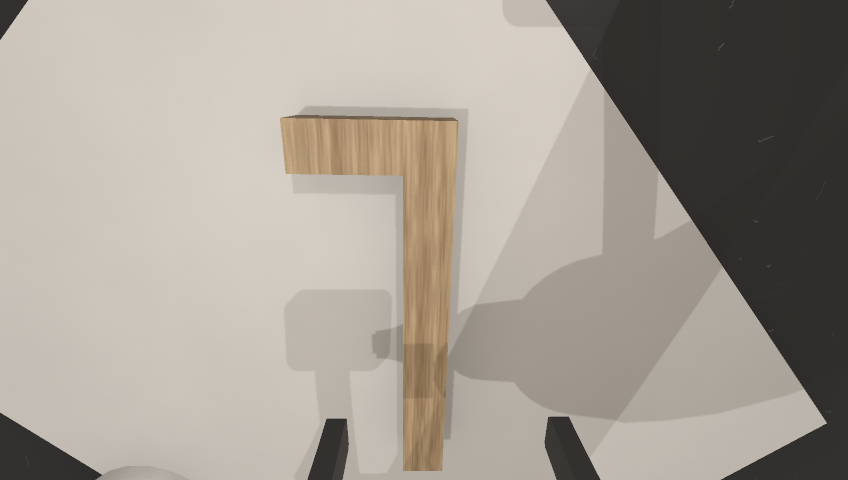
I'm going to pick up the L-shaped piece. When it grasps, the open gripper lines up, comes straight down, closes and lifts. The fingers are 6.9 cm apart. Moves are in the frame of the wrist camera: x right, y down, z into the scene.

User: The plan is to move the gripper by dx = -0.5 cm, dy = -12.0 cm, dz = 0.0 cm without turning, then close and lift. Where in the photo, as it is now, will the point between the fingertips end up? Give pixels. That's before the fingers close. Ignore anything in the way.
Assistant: (433, 86)

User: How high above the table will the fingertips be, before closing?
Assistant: 0.8 cm

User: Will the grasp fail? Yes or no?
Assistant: Yes

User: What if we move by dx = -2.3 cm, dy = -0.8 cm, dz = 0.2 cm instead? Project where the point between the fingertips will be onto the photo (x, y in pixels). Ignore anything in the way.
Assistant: (380, 405)

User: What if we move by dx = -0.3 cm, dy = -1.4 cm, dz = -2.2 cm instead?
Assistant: (443, 418)
